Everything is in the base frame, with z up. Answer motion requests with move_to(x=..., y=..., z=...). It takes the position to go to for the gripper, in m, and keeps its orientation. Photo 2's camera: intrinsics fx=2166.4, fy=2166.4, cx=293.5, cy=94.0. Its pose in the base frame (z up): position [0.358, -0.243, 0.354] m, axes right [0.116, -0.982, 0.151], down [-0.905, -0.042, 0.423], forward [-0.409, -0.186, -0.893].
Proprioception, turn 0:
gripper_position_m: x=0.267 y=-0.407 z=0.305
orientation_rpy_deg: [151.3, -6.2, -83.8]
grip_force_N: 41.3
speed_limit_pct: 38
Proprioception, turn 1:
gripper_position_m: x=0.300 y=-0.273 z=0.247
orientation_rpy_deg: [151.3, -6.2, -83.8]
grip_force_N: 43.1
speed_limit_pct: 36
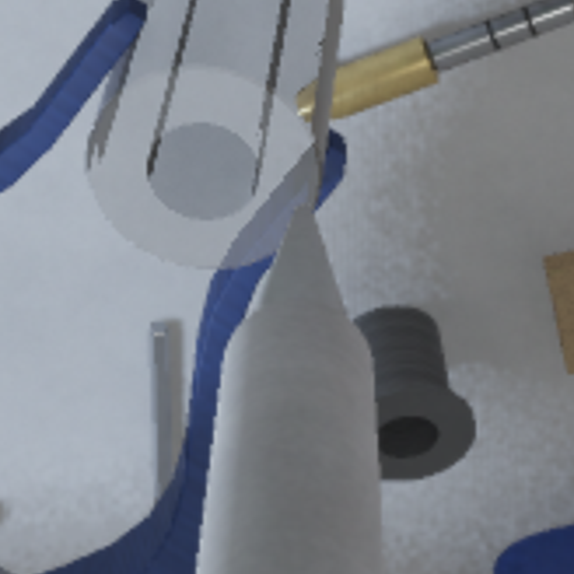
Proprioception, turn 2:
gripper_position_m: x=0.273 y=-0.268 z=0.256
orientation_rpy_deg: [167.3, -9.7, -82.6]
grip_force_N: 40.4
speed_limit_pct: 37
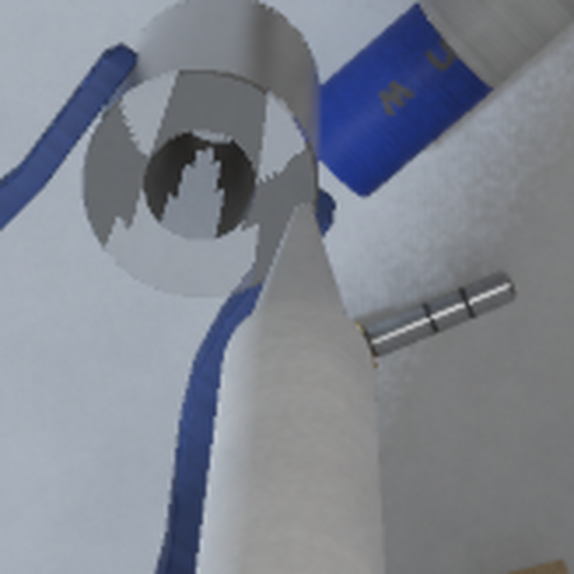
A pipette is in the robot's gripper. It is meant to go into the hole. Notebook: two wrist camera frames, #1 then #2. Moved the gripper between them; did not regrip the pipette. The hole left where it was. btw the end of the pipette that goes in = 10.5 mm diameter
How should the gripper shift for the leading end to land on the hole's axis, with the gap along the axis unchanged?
move_to(x=0.273, y=-0.257, z=0.254)
